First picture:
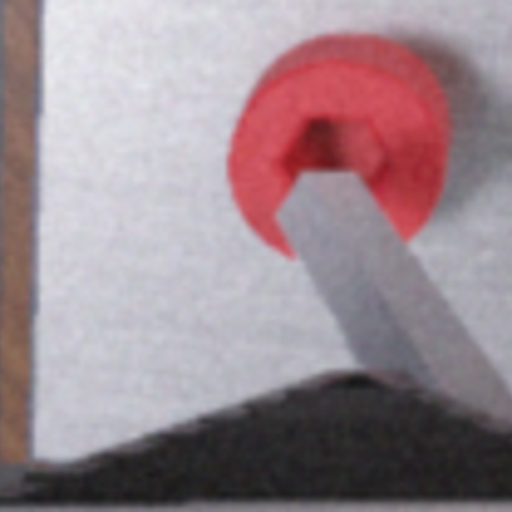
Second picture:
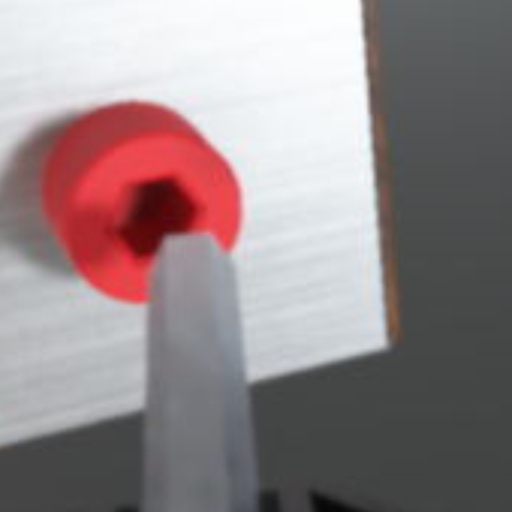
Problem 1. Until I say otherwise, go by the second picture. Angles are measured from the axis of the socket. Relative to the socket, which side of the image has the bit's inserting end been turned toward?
Right

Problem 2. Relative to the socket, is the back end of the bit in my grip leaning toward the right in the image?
No

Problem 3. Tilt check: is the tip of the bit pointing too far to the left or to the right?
right

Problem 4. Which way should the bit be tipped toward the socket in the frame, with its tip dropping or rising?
dropping

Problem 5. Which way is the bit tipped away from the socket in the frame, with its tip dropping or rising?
rising

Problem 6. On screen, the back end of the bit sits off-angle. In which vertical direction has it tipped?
Down
